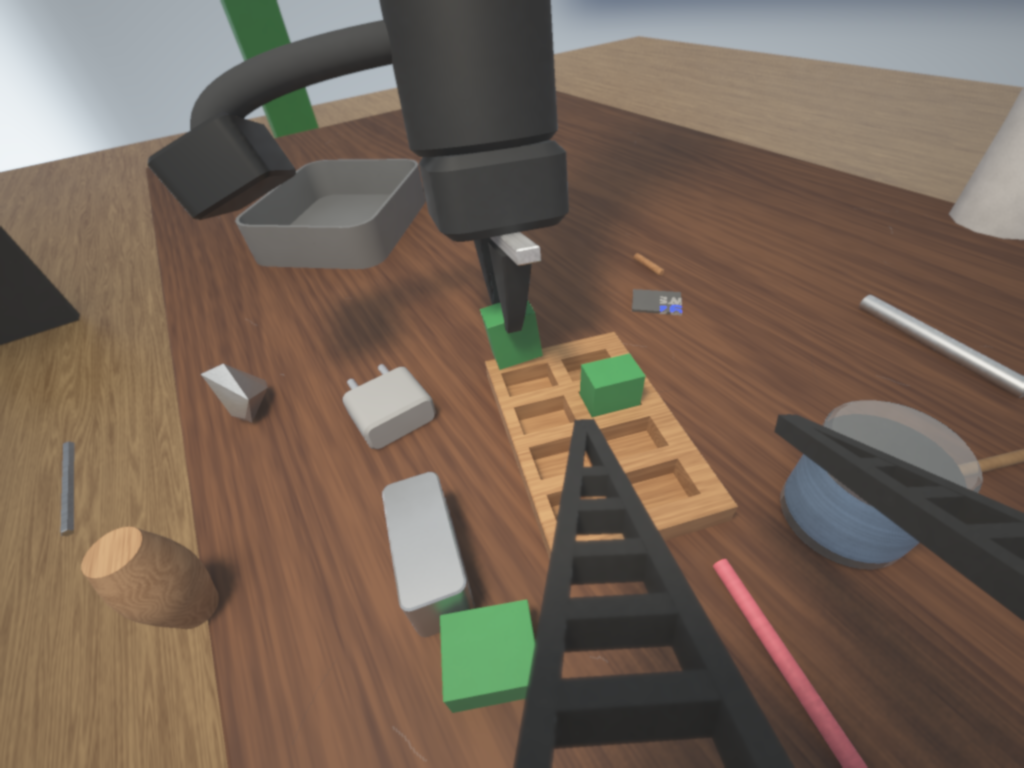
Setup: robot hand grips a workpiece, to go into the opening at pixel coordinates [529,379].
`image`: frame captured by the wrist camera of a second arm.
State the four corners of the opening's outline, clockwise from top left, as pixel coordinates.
(500, 373), (547, 362), (558, 385), (509, 397)

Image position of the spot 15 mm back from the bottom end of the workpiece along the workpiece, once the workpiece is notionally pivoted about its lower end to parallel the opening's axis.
(515, 333)

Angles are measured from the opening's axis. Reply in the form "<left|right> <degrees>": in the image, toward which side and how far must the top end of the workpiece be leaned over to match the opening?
right 7

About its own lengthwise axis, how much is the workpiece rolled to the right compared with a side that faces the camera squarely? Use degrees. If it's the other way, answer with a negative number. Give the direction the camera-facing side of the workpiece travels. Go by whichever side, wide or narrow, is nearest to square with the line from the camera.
+7

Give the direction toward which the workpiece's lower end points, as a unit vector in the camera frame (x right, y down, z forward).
[0.18, 0.67, 0.72]

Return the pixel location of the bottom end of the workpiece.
(516, 353)

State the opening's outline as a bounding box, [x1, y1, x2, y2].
[500, 362, 558, 397]

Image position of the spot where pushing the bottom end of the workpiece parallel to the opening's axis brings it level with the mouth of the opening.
(517, 355)

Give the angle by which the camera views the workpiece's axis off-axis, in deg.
48°

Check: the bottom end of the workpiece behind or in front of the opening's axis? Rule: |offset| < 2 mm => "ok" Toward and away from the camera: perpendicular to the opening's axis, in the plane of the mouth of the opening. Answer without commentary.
behind

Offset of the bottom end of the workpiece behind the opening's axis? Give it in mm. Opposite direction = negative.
+19.9

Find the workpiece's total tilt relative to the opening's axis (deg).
7°
